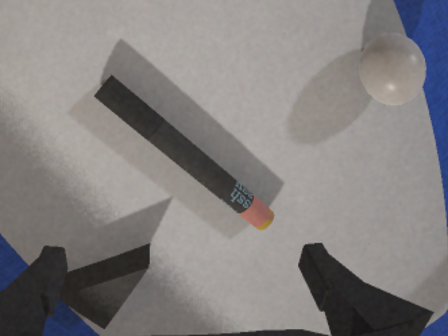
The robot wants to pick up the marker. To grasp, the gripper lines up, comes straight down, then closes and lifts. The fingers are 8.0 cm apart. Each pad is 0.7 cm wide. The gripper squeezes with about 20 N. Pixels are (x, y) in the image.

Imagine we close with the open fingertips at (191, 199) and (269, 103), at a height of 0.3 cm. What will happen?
It's held firmly, and lifts cleanly.
